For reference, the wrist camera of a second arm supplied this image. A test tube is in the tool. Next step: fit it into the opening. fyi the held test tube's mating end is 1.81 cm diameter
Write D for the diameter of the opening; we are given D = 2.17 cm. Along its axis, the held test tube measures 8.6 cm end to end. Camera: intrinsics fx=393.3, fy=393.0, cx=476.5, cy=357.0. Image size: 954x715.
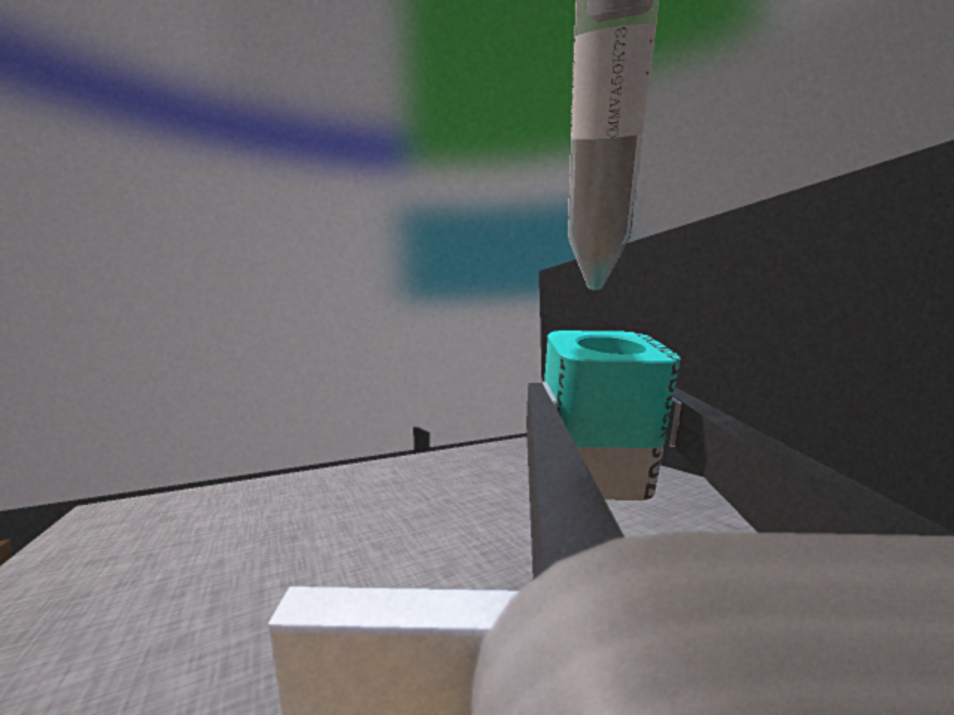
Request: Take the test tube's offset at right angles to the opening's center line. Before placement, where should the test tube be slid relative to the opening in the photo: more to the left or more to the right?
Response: It should be slid more to the right.
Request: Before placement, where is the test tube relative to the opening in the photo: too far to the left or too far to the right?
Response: It's too far to the left.
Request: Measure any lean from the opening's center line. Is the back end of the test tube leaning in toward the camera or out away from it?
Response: toward
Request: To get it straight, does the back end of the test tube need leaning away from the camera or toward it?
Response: Away from the camera
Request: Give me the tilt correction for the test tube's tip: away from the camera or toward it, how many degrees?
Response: Toward the camera, 15°
